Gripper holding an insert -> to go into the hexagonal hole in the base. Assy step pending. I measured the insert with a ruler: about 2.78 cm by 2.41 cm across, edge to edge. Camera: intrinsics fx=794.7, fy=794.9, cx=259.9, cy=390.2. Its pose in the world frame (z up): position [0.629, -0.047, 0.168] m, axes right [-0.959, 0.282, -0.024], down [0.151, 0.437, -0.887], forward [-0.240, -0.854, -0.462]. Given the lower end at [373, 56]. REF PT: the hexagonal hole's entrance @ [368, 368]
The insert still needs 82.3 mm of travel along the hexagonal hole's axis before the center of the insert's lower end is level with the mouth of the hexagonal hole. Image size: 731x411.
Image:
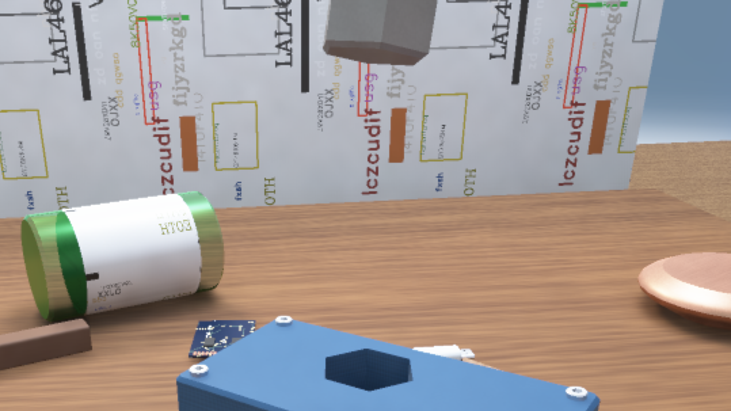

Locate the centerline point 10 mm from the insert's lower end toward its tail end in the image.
[379, 11]
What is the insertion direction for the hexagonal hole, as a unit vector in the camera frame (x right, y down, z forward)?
[0.02, 0.89, 0.46]
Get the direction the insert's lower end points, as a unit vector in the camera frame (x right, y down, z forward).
[-0.12, 0.96, 0.26]
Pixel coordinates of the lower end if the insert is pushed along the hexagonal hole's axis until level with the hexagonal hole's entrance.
[361, 364]
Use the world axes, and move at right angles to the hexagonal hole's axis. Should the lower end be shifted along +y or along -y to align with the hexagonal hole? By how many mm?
3 mm +y
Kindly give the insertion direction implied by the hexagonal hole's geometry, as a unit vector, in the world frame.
[0.00, 0.00, -1.00]
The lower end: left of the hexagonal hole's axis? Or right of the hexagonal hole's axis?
Left
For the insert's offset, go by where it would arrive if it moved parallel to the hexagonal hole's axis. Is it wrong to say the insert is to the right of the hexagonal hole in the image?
Yes
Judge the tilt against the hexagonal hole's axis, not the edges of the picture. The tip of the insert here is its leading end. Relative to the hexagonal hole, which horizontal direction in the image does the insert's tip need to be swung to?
Right
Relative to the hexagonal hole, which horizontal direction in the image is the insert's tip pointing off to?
Left
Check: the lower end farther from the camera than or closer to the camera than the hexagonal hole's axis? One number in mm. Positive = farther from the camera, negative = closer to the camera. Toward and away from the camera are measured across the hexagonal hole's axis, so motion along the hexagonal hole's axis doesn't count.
2
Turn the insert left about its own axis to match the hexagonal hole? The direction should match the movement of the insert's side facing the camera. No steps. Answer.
Yes
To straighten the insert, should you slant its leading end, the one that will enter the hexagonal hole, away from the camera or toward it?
away
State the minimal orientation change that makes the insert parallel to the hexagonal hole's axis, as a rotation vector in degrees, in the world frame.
[-9, 12, 0]
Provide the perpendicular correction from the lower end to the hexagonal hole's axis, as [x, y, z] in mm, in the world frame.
[-0.9, 2.9, 0.0]
